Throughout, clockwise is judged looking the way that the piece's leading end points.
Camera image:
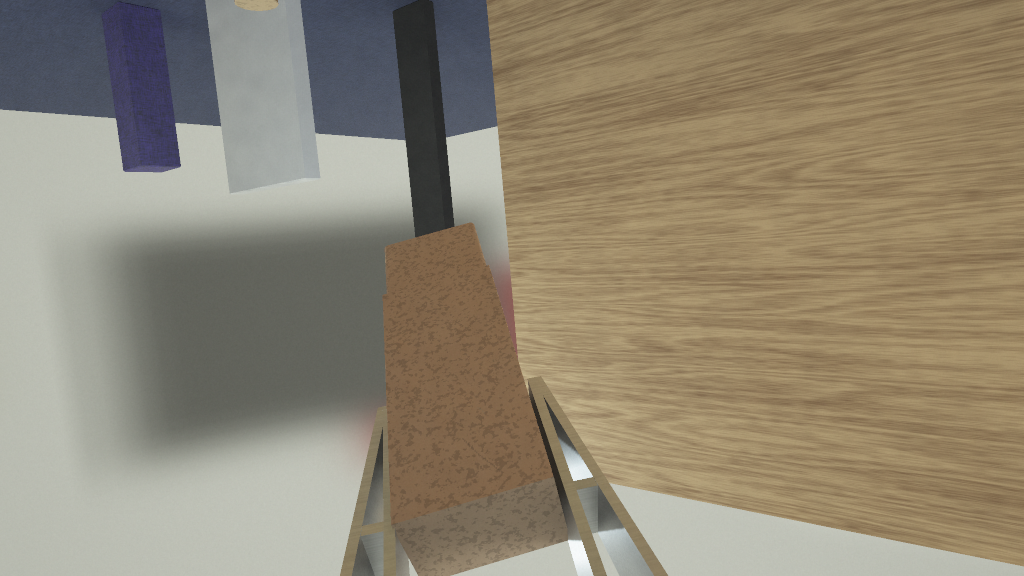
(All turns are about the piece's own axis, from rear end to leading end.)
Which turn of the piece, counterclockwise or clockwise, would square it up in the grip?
Clockwise
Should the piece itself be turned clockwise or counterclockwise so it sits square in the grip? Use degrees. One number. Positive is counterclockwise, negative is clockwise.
-7.0
